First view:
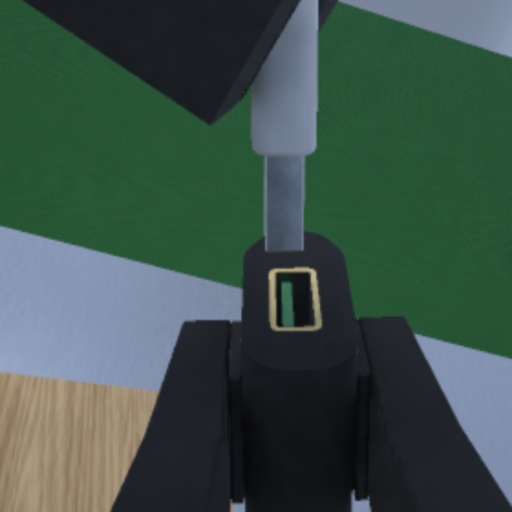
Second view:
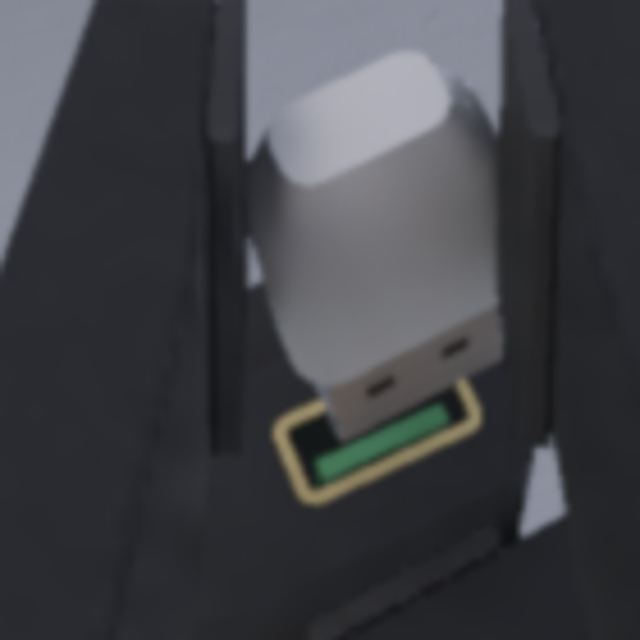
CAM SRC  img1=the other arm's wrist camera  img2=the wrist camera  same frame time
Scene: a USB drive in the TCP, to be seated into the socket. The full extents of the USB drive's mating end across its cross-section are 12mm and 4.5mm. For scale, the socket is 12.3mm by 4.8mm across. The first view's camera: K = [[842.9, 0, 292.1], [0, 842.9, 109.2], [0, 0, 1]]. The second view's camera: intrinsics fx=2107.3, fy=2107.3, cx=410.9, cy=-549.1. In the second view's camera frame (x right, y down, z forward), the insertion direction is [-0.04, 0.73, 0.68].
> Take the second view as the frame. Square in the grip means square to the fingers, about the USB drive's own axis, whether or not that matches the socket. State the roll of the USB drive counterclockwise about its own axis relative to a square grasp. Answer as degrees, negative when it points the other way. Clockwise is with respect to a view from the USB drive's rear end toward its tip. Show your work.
Across its tip, its midline runs from (327, 412) to (490, 328)
Square in the fingers, that would run from (319, 376) to (500, 363)
So it's rolled about 24° counterclockwise
So: +24
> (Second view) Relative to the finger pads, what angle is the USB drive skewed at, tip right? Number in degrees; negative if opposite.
+7
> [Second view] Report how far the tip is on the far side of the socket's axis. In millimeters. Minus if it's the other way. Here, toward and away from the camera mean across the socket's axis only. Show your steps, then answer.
The second view: tip at (409, 370), socket at (378, 424)
The first view: tip at (282, 232), socket at (294, 298)
Let g be the gap along the axis, d the offset away from the second view's camera, and s the offset to the right in the second view
s ≈ 1.9 mm
In the second view it looks 3.4 mm out along the axis: 0.38 g + 0.92 d - 0.01 s = 3.4
In the first view it looks 7.9 mm out along the axis: 0.82 g - 0.26 d - 0.51 s = 7.9
Solving: g = 10.6 mm, d = -0.7 mm
So: -0.7
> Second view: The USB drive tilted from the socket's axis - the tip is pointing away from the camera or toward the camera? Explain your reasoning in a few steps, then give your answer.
Tip at (409, 370)
30 mm back along its center line: (367, 162)
If it were straight, that would be at (429, 137)
The difference has a component of 27.9 px toward the camera
At about 16.35 px/mm, that's 27.9 / 16.35 = 1.7 mm
Its rear end leans asin(1.7 / 30) = 3° that way, so its tip points away from the camera
So: away
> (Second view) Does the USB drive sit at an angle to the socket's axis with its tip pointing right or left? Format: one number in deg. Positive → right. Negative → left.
+6
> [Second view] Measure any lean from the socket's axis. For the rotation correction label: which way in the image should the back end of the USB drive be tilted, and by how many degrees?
Right, 6°
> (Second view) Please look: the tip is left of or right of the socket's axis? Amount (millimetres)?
right, 1.9 mm
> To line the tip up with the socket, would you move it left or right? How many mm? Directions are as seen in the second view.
left, 1.9 mm
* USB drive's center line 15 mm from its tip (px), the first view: (282, 114)
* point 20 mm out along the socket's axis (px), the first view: (295, 157)
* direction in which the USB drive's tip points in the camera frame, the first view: [0.00, 0.97, 0.25]
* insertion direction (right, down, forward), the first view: [0.00, 0.93, 0.37]
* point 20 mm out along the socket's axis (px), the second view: (386, 291)
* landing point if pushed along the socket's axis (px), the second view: (404, 436)
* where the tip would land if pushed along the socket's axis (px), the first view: (282, 304)
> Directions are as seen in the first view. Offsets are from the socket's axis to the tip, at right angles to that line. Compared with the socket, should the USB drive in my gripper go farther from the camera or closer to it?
It should go farther from the camera.
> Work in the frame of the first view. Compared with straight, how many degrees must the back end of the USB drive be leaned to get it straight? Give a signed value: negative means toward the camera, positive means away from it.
-7°
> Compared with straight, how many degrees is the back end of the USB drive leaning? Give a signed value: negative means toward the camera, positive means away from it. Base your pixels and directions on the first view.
+7°
